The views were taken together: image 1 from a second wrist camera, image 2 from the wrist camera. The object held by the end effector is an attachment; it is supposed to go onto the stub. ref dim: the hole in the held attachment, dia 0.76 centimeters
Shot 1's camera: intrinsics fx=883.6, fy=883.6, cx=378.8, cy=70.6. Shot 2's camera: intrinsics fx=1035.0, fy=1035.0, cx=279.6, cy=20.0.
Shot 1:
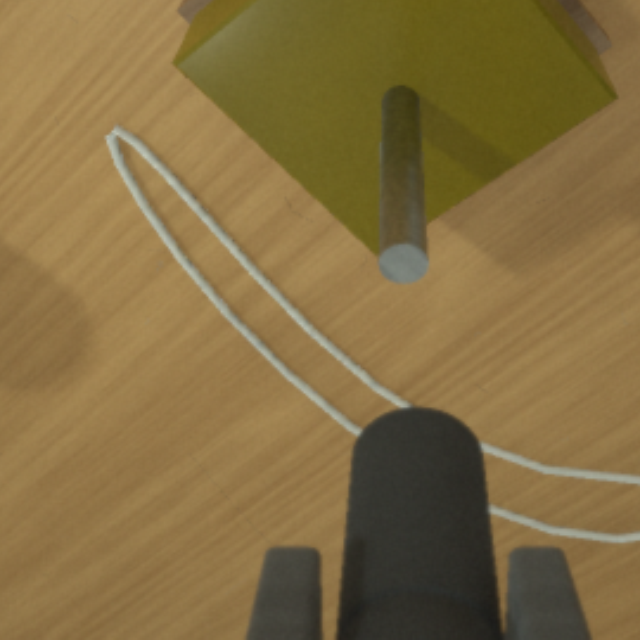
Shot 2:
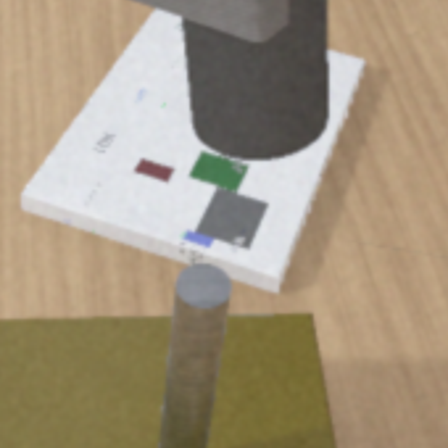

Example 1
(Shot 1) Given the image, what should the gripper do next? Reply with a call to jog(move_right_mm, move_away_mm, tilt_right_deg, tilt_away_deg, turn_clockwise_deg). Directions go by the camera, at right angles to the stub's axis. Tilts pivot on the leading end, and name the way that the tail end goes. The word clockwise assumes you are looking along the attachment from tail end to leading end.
jog(-1.1, -3.6, 1, 10, 0)

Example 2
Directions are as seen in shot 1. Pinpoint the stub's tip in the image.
x=403, y=264

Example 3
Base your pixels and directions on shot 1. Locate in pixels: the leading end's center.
x=417, y=460

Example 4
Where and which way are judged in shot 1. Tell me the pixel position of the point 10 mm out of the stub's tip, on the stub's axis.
x=404, y=315

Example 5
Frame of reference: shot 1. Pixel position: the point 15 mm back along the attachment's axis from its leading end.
x=418, y=573

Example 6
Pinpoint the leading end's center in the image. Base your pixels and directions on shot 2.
x=260, y=118

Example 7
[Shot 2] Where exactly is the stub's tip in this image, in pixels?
x=203, y=285

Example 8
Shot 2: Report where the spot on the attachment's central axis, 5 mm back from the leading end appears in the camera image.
x=258, y=80

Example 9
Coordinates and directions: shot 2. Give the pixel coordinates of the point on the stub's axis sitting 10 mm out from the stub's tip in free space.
x=210, y=230

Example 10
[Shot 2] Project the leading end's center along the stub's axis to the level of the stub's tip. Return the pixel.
x=233, y=293

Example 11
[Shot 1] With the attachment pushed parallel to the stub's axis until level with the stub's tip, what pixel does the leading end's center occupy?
x=412, y=284

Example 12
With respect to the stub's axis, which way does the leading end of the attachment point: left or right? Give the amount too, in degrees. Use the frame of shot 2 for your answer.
Right, 9 deg

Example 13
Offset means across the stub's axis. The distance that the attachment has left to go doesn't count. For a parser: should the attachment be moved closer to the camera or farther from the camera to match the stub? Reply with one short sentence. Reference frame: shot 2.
It should be moved farther from the camera.

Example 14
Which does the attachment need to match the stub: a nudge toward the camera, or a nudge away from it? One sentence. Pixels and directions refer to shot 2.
It needs a nudge away from the camera.
